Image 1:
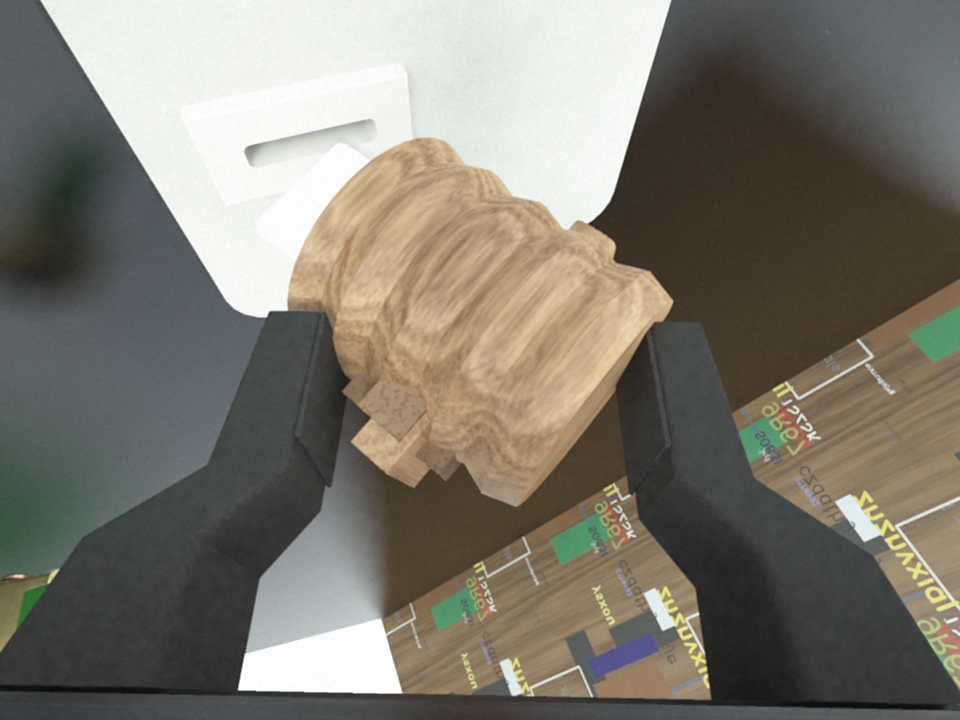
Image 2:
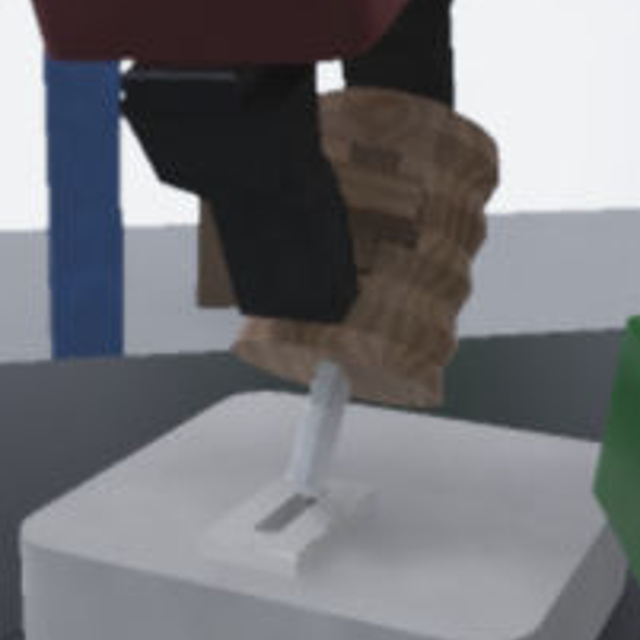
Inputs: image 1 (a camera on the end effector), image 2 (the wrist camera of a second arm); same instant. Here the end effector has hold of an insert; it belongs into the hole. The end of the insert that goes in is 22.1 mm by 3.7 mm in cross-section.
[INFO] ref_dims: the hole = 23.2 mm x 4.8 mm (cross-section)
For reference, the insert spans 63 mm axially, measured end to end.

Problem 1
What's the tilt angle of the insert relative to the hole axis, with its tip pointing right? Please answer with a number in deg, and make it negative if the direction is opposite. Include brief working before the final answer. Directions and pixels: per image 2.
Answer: Tip at (304, 491)
50 mm back along its center line: (380, 207)
If it were straight, that would be at (318, 190)
The difference has a component of 67.0 px right
At about 6.2 px/mm, that's 67.0 / 6.2 = 10.8 mm
Its rear end leans asin(10.8 / 50) = 12° that way, so its tip points left
So: -12

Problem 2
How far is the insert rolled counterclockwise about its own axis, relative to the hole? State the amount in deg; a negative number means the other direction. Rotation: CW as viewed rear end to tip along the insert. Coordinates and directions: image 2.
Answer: 13

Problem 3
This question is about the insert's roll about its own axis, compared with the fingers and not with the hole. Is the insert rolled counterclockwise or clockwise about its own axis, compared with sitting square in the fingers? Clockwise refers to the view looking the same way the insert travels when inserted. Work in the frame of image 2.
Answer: Counterclockwise

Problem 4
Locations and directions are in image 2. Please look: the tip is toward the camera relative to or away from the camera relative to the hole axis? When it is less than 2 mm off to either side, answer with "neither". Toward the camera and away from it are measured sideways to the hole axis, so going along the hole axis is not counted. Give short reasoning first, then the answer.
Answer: Image 2: tip at (304, 491), hole at (291, 509)
Image 1: tip at (301, 188), hole at (313, 143)
Let g be the gap along the axis, d the offset away from image 2's camera, and s the offset to the right in image 2
s ≈ 2.1 mm
In image 2 it looks 3.1 mm out along the axis: 0.93 g + 0.37 d = 3.1
In image 1 it looks -4.6 mm across the axis (right is positive): 0.95 d + 0.31 s = -4.6
Solving: g = 5.5 mm, d = -5.5 mm
So: Toward

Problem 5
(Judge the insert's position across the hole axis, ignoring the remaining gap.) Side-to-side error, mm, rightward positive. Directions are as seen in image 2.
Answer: 2.1 mm

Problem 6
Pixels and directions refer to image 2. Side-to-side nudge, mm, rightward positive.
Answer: -2.1 mm

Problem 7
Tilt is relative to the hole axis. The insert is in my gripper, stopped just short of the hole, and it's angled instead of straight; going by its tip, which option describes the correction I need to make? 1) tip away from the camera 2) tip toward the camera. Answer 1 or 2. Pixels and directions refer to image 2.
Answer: 1

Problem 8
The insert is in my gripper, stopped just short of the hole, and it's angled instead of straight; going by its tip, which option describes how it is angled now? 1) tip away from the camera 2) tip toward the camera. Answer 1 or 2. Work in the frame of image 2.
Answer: 2

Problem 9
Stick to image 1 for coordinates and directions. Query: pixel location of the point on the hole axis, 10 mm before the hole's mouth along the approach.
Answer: (327, 180)

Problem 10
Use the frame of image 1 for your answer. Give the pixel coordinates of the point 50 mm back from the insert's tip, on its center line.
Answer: (524, 352)

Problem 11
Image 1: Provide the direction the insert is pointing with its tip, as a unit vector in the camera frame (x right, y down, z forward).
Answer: [-0.77, -0.58, 0.27]

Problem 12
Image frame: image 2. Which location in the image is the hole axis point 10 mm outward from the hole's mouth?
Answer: (293, 455)

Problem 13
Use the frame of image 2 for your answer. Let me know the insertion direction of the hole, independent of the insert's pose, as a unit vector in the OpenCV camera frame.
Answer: [-0.01, 0.92, 0.39]

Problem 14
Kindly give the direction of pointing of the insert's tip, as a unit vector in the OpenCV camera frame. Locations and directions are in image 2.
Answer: [-0.26, 0.97, -0.01]

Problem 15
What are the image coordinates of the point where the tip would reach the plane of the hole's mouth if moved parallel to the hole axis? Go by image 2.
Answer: (303, 522)

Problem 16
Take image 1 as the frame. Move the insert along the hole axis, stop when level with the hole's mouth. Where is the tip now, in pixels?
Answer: (294, 167)

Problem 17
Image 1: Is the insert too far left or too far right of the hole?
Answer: left

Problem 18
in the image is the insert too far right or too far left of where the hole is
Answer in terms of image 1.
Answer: too far left

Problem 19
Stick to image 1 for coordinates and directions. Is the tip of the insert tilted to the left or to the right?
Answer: The tip is tilted to the left.

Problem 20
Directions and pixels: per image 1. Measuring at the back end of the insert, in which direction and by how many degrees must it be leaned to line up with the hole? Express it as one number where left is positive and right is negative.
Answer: +28°
